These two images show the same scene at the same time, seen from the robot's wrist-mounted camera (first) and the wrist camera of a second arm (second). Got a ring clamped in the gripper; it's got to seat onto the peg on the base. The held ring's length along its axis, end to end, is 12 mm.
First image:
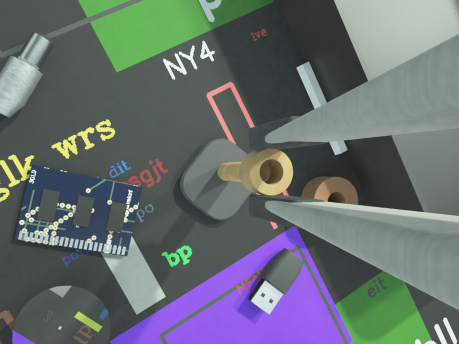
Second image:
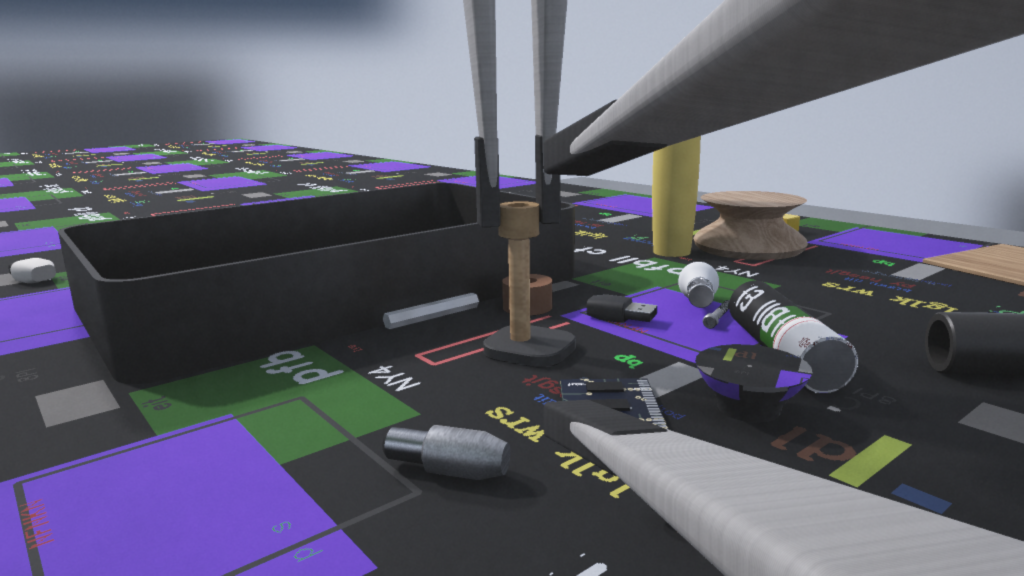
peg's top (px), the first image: [257, 171]
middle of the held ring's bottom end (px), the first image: [259, 172]
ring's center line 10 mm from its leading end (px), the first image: [269, 171]
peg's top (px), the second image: [518, 238]
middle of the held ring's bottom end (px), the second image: [518, 234]
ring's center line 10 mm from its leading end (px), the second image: [518, 209]
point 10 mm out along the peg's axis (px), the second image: [518, 212]
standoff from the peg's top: 1.4 mm
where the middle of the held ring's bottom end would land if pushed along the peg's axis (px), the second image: [519, 238]
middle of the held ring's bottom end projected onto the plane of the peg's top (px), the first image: [258, 172]
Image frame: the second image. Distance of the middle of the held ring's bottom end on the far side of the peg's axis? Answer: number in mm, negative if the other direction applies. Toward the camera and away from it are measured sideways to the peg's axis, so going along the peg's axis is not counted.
0.1
